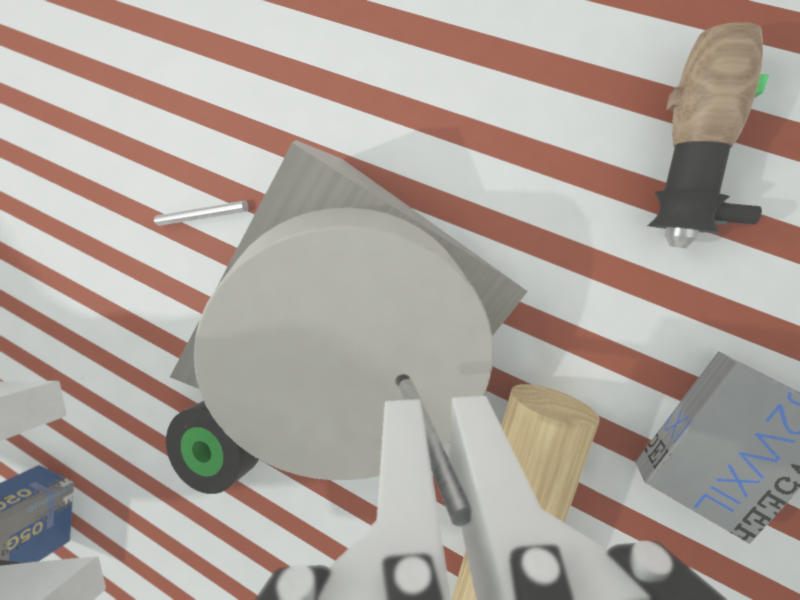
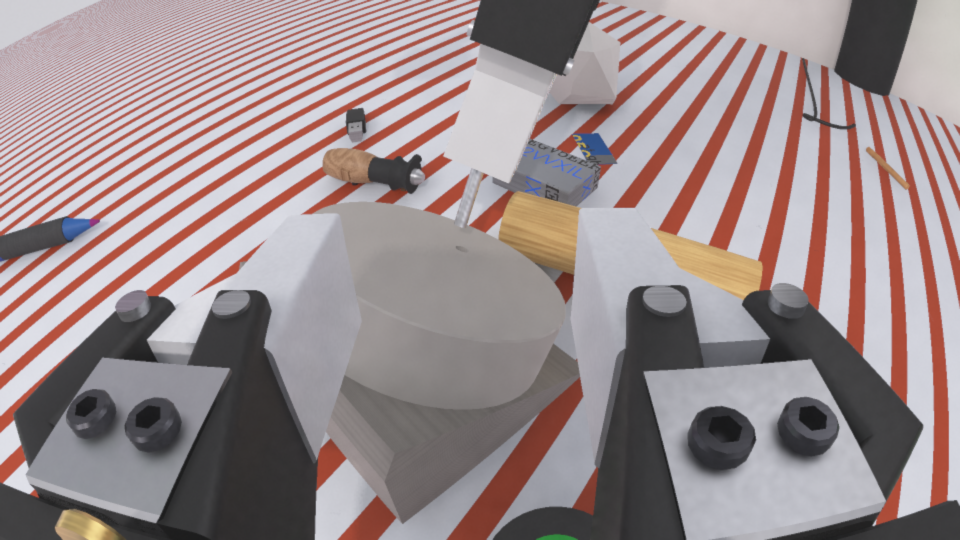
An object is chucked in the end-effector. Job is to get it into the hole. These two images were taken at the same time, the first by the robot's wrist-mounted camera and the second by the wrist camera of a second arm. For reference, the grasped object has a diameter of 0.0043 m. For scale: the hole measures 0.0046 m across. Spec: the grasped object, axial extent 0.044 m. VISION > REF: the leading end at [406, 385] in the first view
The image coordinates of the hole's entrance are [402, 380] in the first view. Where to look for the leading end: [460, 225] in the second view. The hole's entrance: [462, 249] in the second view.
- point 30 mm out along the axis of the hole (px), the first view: [418, 457]
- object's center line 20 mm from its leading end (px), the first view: [426, 432]
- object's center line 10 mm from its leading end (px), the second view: [469, 196]
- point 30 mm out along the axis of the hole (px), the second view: [493, 164]
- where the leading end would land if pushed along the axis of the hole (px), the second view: [452, 245]
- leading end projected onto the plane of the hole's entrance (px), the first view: [403, 371]
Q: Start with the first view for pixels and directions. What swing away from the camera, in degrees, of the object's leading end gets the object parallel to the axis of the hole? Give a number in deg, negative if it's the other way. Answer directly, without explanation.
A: -2.2
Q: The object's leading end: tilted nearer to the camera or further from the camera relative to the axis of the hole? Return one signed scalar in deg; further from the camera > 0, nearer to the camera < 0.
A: 2.2
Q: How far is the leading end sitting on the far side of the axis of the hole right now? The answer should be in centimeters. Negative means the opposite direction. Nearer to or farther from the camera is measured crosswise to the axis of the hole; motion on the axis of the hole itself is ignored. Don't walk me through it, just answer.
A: -0.33
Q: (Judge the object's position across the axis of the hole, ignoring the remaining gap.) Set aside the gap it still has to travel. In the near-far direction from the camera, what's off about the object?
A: It's too near the camera.
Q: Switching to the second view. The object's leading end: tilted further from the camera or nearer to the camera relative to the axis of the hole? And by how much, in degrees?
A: 6.4° nearer
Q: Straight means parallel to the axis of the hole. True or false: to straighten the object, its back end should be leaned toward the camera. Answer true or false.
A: true
